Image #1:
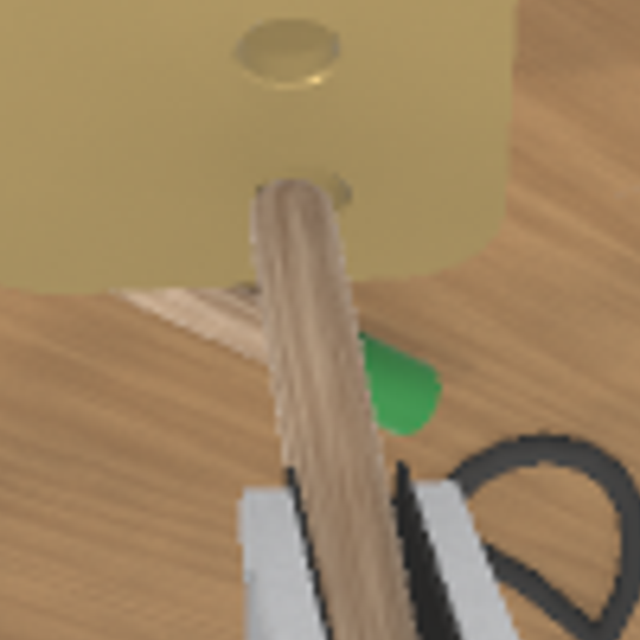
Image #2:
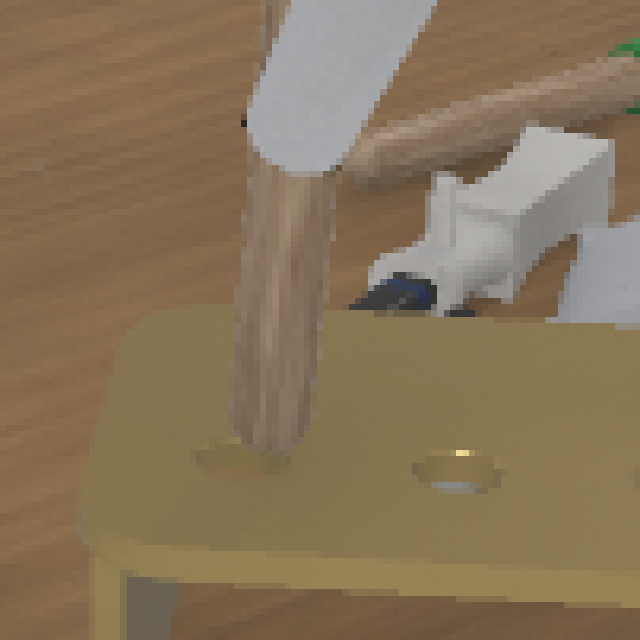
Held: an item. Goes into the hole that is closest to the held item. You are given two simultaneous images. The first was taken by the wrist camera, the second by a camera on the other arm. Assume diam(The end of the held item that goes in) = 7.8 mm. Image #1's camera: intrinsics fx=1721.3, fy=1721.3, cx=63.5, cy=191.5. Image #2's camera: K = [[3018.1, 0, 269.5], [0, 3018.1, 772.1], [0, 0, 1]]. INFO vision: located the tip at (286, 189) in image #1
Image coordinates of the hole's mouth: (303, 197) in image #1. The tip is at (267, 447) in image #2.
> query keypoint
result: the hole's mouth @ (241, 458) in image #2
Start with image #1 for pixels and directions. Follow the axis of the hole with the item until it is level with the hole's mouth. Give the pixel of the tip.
(286, 183)
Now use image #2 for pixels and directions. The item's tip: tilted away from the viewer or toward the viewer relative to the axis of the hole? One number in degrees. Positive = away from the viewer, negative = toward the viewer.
7
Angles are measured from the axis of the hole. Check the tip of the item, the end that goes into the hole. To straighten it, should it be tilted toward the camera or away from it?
Toward the camera
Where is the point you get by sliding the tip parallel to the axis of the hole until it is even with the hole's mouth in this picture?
(267, 452)
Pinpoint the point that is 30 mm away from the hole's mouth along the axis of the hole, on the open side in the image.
(247, 151)
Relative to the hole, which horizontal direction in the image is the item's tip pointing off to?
Left
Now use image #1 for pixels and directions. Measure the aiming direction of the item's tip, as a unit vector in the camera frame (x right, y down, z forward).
[-0.04, -0.75, 0.66]
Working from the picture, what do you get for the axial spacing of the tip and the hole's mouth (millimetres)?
1
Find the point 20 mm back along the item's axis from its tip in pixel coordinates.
(317, 370)
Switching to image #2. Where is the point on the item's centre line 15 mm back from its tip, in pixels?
(280, 308)
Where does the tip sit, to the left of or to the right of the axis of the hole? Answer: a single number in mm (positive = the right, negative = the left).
2
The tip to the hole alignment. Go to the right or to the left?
Left
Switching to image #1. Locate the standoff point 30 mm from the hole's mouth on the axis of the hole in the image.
(313, 496)
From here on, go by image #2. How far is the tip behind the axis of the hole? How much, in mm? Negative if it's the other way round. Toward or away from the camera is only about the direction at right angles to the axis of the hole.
1
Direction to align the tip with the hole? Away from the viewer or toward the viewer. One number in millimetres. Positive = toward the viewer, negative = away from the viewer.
1
